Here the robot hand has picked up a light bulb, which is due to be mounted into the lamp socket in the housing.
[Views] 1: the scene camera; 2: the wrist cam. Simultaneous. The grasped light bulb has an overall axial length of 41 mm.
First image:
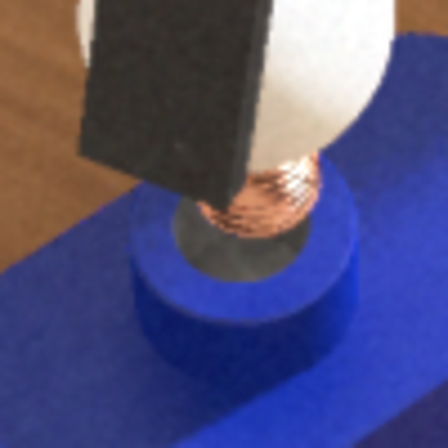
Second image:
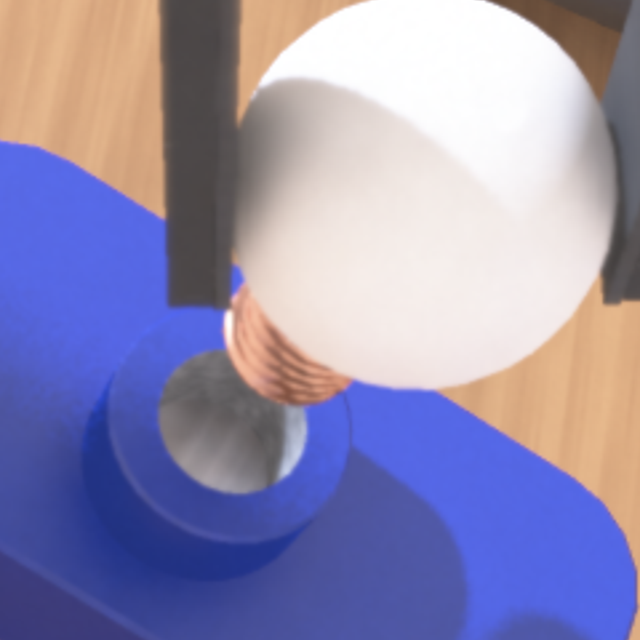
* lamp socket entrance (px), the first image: (242, 223)
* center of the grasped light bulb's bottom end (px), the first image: (257, 185)
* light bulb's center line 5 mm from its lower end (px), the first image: (253, 156)
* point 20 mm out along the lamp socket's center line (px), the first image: (233, 102)
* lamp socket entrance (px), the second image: (232, 420)
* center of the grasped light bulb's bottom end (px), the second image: (291, 340)
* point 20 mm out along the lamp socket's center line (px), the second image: (300, 328)
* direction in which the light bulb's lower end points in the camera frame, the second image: [-0.28, 0.24, 0.93]
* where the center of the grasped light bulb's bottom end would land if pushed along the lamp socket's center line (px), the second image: (254, 390)
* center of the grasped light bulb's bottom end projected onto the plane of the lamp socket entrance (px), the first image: (261, 250)
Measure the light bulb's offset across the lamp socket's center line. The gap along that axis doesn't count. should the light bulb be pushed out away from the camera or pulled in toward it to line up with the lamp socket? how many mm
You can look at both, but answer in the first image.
pushed out away from the camera, 3.1 mm
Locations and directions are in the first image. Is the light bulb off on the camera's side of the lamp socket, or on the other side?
the camera's side
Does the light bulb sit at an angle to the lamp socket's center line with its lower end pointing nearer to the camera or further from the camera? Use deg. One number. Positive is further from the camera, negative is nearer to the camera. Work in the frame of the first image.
2
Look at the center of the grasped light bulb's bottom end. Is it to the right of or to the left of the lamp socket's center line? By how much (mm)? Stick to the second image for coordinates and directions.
right, 1.9 mm
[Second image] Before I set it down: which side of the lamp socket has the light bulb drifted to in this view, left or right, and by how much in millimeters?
Right, 1.9 millimeters
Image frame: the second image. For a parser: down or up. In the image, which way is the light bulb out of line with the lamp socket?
up
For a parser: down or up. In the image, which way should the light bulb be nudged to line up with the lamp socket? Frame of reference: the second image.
down
